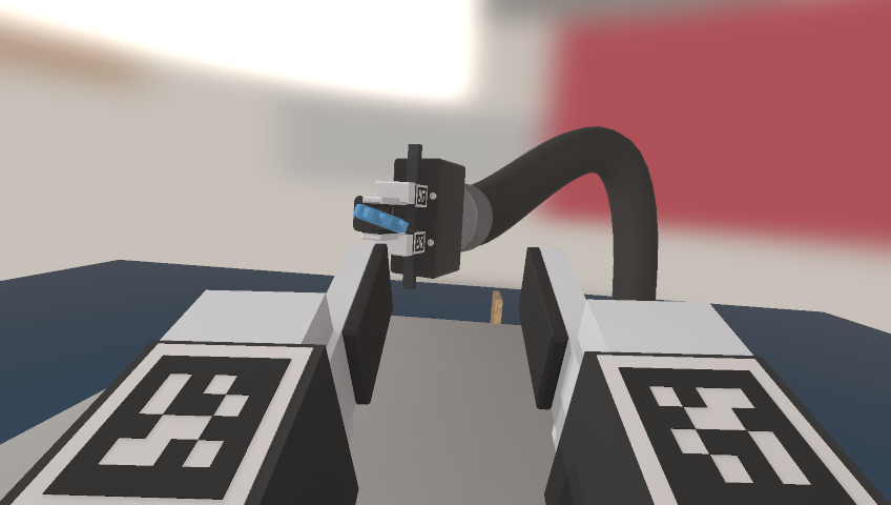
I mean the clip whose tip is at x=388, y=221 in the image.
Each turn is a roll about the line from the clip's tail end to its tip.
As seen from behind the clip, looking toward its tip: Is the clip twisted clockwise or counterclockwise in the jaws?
counterclockwise
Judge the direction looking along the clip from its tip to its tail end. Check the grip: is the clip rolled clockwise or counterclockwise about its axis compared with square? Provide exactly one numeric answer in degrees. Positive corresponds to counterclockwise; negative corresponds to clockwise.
-18
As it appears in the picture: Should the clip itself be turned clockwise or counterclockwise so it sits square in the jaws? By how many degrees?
counterclockwise, 18 degrees
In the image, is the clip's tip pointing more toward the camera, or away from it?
toward
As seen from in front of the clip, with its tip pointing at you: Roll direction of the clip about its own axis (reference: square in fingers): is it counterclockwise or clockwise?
clockwise
